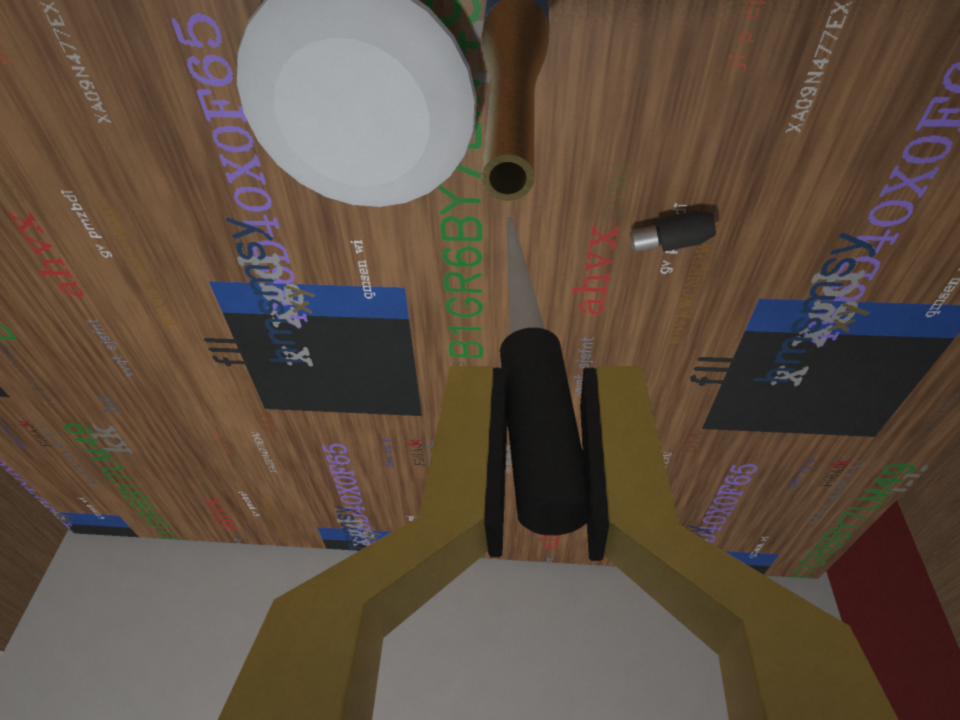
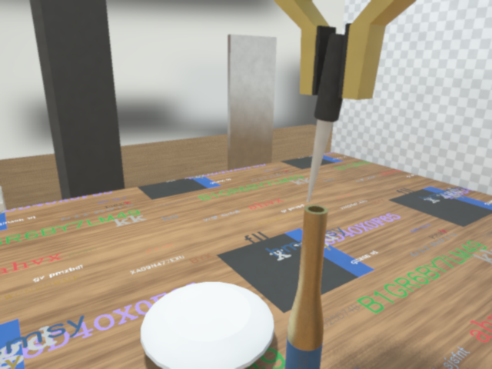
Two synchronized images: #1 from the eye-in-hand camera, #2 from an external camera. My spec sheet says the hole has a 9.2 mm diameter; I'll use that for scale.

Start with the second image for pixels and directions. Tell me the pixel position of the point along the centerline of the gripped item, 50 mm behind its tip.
[327, 108]
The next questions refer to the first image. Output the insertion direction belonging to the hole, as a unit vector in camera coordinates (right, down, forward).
[0.07, -0.75, 0.66]
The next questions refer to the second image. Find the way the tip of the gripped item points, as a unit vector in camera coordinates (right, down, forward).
[-0.12, 0.91, 0.39]
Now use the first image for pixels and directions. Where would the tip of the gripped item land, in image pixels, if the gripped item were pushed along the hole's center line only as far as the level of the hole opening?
[510, 204]
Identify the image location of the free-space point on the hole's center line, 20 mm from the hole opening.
[505, 228]
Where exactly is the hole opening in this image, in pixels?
[507, 178]
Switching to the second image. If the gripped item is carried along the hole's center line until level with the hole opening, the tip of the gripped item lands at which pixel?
[307, 212]
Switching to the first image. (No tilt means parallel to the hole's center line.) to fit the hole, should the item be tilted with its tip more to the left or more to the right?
right
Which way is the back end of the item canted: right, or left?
It's canted right.
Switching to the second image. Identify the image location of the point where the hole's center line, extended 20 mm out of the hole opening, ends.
[319, 174]
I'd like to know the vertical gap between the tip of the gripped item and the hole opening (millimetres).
6.4 mm
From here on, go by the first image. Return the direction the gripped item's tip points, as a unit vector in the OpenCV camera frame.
[-0.04, -0.71, 0.70]
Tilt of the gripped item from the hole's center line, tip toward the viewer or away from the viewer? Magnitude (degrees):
Away, 3°
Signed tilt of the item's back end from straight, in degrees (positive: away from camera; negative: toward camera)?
-3°
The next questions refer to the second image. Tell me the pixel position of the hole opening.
[316, 209]
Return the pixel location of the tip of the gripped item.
[308, 201]
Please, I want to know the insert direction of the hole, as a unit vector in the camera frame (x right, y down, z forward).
[-0.02, 0.94, 0.33]
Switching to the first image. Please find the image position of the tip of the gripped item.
[509, 219]
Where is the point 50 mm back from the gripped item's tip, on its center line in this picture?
[532, 365]
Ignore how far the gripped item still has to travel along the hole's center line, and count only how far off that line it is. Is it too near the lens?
No
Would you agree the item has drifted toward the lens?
No
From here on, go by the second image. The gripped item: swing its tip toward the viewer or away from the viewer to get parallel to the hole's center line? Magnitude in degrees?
Toward, 2°
